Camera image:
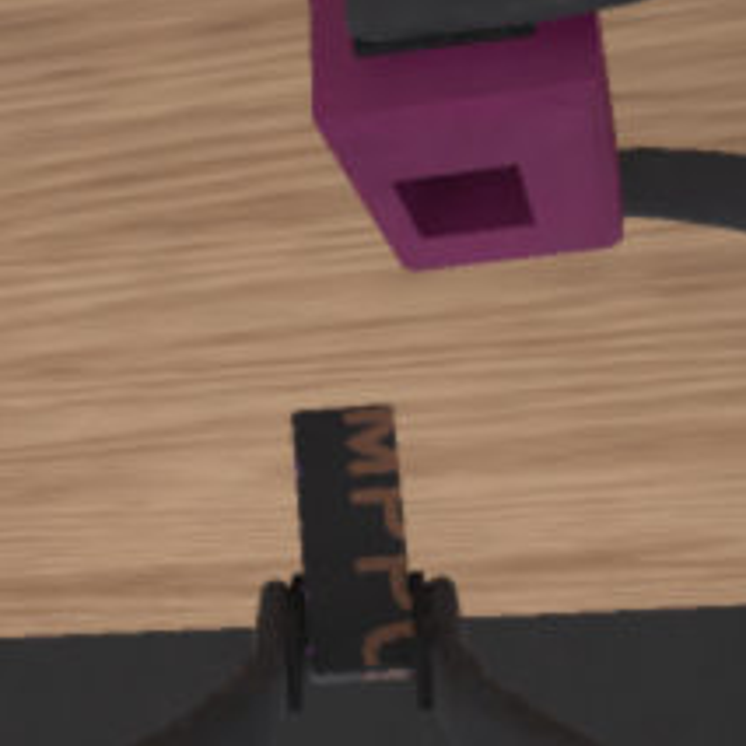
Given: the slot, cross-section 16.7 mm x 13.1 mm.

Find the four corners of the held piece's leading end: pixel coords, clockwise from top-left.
[296, 410], [387, 403], [384, 434], [300, 440]
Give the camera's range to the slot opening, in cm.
15.1 cm
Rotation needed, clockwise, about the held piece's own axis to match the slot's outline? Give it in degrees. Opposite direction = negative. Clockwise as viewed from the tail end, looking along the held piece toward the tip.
-14
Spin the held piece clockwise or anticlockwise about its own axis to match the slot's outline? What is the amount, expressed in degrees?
Anticlockwise, 14 degrees
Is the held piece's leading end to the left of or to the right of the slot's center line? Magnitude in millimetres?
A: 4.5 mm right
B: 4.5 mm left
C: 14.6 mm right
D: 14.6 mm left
D
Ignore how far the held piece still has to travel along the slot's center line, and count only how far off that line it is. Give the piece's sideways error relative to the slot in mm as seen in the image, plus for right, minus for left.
-14.6 mm
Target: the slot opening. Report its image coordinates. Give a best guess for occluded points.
[466, 204]
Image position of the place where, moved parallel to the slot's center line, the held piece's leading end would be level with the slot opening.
[335, 237]
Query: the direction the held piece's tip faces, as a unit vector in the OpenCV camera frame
[-0.08, -0.97, 0.23]
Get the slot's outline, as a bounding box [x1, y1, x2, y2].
[390, 164, 536, 239]
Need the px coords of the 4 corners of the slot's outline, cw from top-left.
[390, 182], [517, 164], [536, 224], [421, 239]
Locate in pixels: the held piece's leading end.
[342, 423]
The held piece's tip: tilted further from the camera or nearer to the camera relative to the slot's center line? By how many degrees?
0 degrees
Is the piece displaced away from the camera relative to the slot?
Yes
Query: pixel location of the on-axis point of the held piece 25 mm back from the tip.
[360, 649]
